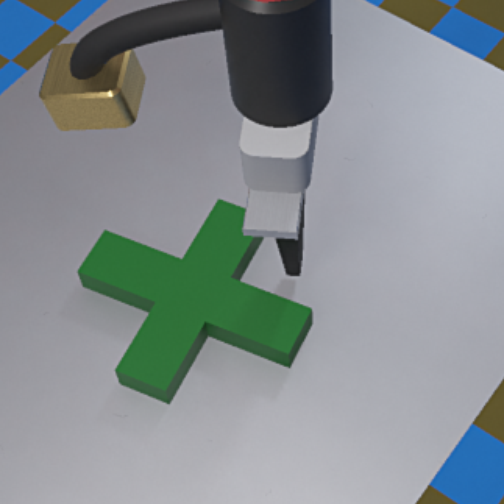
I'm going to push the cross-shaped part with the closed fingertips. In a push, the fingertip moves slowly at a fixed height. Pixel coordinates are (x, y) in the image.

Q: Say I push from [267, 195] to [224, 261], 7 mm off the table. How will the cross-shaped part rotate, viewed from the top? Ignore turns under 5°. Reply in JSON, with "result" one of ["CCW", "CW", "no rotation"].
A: {"result": "no rotation"}
